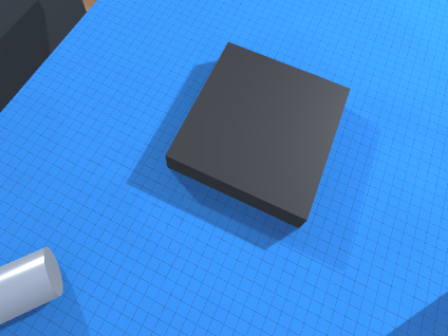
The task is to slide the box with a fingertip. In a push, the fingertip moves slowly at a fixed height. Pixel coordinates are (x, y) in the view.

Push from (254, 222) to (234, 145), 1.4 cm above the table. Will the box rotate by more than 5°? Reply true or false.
true
